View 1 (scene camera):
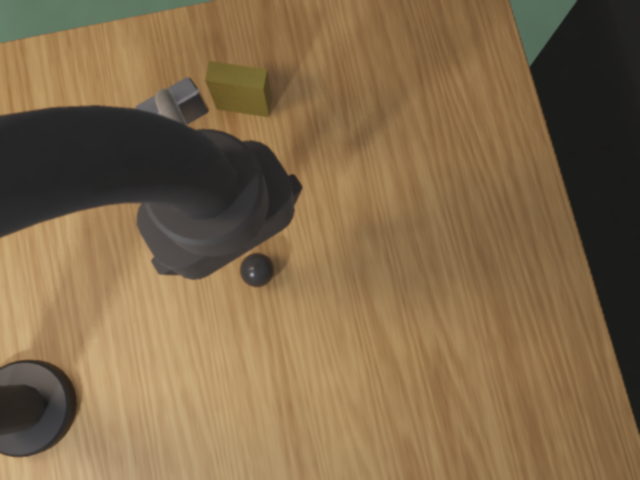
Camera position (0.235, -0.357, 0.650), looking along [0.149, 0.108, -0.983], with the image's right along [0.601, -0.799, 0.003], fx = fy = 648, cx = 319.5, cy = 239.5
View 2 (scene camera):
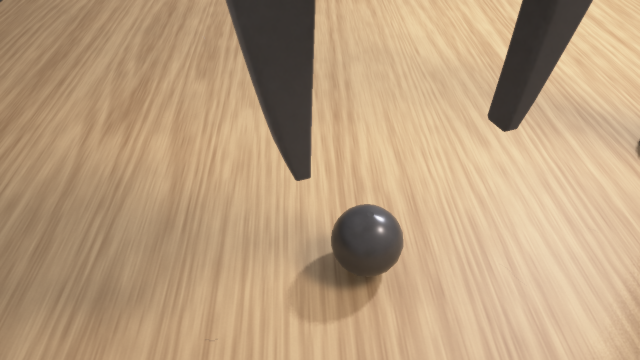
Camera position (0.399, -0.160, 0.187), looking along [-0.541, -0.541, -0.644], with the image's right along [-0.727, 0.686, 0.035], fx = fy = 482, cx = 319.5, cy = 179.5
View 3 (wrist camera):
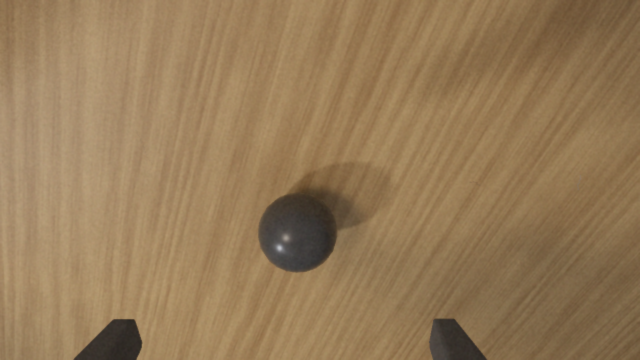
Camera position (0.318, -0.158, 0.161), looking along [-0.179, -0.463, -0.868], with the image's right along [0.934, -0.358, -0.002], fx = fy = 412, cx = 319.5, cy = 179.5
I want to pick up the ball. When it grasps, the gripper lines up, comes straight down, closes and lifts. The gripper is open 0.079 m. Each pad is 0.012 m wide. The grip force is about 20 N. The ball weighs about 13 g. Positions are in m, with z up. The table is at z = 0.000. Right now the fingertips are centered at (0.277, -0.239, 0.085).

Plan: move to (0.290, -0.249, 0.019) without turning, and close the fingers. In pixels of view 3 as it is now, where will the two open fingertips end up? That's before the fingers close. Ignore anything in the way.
(241, 209) and (431, 209)

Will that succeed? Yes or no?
No
